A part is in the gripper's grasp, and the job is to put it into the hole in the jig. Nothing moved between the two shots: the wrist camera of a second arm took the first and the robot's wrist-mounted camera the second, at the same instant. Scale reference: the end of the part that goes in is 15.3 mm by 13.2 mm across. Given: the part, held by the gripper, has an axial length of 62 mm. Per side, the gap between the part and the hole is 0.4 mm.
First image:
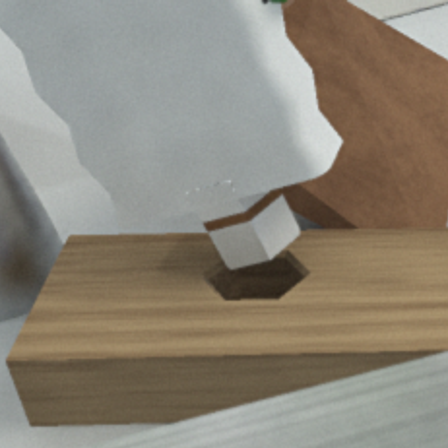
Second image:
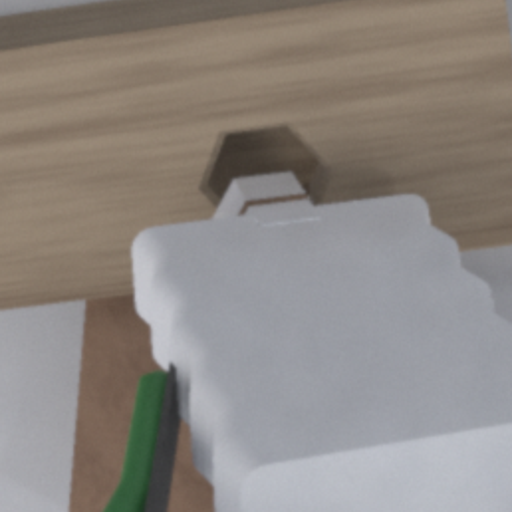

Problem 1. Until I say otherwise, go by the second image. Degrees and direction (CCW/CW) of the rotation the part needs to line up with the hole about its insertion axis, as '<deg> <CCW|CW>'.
10 CCW
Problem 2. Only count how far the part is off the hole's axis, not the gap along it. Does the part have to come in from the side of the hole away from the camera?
Yes
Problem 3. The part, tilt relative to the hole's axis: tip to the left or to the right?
Left
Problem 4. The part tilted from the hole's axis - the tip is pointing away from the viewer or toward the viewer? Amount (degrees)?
5 degrees away
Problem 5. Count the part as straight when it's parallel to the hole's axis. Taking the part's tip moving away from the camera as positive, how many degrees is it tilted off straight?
5°
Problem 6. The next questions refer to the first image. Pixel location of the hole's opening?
(255, 274)
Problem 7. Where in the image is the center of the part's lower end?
(261, 244)
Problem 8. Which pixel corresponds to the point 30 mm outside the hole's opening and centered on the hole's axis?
(226, 92)
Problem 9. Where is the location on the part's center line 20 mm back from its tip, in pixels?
(202, 132)
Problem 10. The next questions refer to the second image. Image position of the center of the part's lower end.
(262, 218)
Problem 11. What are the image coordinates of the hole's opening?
(265, 179)
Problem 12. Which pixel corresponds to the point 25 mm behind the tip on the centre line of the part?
(313, 310)
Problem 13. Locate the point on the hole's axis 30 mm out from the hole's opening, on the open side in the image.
(245, 300)
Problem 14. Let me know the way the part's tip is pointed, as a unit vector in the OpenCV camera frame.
[-0.29, -0.46, 0.84]
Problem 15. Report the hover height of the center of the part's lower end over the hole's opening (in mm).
3.3
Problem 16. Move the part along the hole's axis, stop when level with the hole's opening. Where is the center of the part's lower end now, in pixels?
(264, 206)
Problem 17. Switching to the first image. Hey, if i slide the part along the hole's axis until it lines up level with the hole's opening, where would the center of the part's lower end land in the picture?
(263, 262)
